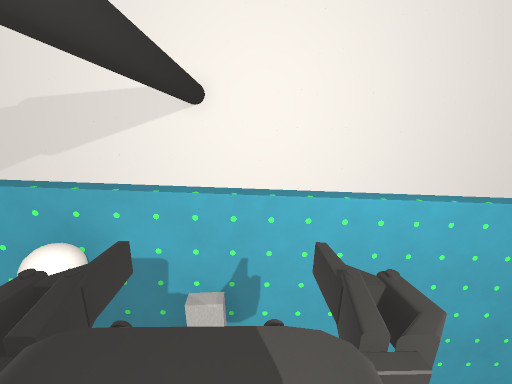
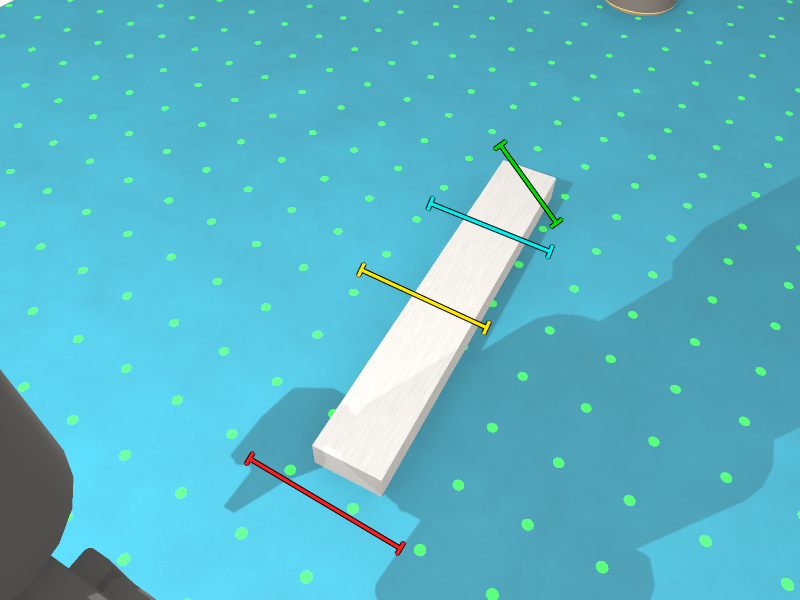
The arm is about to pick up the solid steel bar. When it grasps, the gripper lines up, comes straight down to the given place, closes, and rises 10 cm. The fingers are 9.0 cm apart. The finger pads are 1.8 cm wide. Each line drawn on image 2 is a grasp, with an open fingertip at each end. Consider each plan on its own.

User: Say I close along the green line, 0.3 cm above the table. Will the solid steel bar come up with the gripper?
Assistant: No

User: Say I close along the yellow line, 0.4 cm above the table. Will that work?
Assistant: Yes.
